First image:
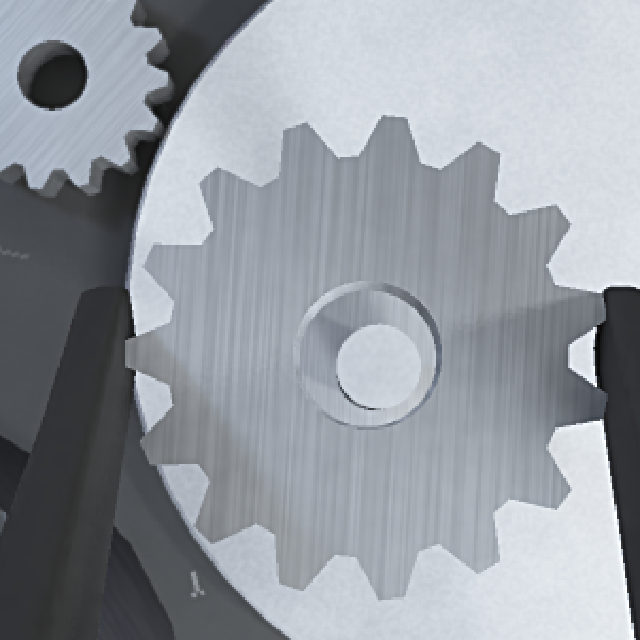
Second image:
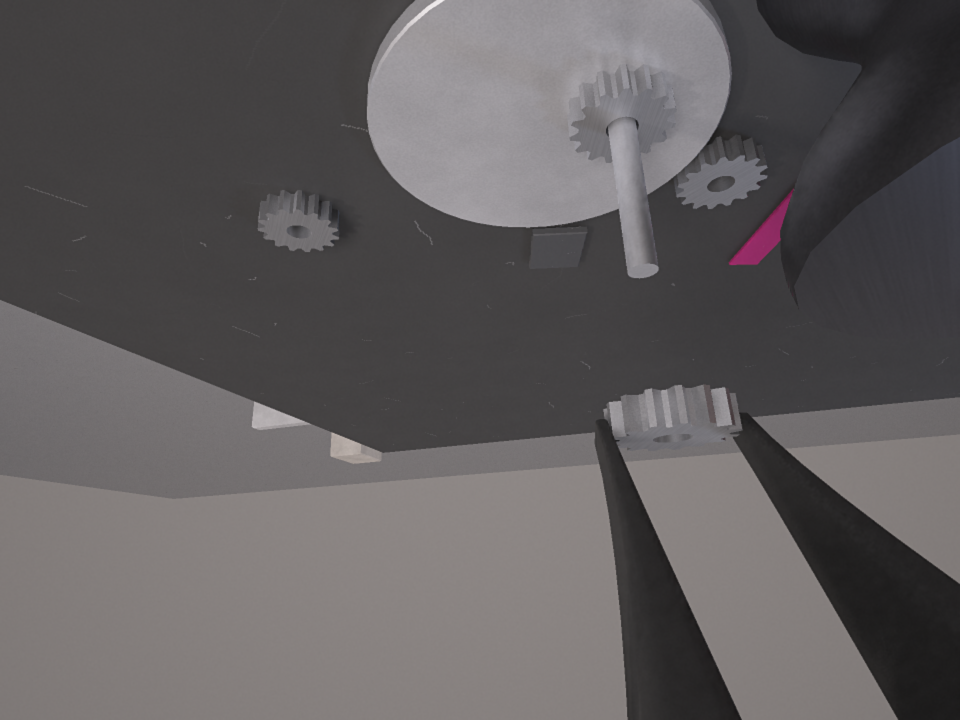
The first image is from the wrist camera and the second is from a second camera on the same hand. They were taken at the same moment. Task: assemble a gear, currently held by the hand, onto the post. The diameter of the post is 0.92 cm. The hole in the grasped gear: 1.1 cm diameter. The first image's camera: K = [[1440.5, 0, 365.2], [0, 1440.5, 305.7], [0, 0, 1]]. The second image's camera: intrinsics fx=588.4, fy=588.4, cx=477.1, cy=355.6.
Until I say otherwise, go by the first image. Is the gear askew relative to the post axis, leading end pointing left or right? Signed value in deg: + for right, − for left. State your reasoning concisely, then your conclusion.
Leading end at (367, 358)
10 mm back along its center line: (367, 355)
If it were straight, that would be at (368, 355)
The difference has a component of 0.5 px left
At about 13.63 px/mm, that's 0.5 / 13.63 = 0.0 mm
Its rear end leans asin(0.0 / 10) = 0° that way
Answer: 0
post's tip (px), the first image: (378, 366)
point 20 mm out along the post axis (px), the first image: (381, 363)
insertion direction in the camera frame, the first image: [0.00, 0.06, 1.00]
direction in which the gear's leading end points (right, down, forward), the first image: [0.00, 0.06, 1.00]
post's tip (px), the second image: (643, 271)
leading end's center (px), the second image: (667, 403)
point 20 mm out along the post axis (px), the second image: (651, 331)
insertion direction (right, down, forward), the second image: [-0.03, -0.94, 0.35]
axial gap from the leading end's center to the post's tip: 42.3 mm
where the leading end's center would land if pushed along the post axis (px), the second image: (647, 270)
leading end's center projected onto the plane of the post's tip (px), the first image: (365, 367)
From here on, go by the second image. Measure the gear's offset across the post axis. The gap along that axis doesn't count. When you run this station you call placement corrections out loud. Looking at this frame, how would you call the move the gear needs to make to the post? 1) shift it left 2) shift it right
1
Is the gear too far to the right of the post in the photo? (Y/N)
Y
